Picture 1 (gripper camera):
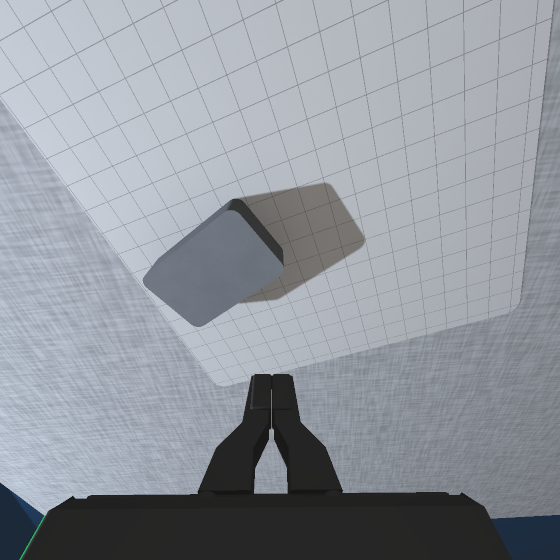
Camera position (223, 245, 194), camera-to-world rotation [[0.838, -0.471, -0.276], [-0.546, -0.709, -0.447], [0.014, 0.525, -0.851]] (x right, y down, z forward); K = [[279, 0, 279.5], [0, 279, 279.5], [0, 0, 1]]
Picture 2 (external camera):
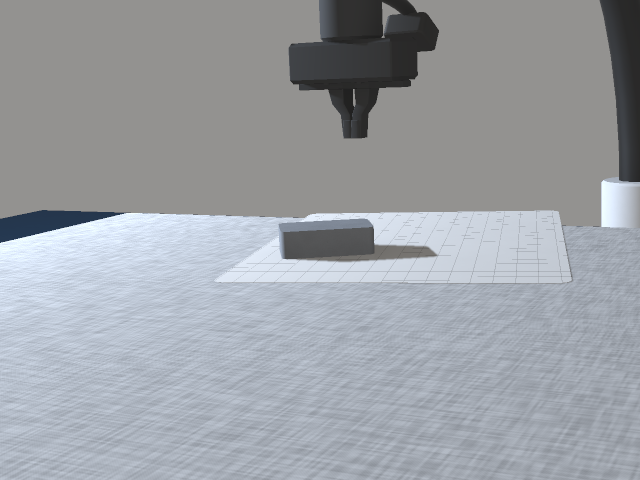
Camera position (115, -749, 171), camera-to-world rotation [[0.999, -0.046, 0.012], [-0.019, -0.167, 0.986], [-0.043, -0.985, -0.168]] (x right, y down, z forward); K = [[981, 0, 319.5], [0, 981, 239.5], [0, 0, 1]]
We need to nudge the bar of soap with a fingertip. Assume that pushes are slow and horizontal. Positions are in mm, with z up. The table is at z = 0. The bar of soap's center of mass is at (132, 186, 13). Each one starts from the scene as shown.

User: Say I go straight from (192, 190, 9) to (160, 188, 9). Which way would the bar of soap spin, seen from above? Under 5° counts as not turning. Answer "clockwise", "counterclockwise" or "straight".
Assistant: straight

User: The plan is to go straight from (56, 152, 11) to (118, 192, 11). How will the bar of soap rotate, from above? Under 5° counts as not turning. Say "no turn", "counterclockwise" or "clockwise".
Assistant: clockwise

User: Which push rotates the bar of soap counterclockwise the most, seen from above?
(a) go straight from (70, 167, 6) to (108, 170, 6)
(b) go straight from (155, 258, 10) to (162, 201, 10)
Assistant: (a)

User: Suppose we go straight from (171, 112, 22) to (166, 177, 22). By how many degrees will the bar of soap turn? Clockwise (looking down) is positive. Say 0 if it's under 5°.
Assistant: -23

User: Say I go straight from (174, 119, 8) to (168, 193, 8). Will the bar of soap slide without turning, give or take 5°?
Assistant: No.

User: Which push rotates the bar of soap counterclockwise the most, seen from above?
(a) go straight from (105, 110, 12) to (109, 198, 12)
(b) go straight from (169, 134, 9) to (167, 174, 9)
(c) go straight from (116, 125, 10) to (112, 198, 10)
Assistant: (b)

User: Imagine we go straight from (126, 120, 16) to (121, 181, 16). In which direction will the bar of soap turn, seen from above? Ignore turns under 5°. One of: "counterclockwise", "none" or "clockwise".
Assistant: clockwise

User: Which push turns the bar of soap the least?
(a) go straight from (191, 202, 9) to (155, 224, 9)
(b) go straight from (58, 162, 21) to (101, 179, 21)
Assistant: (b)
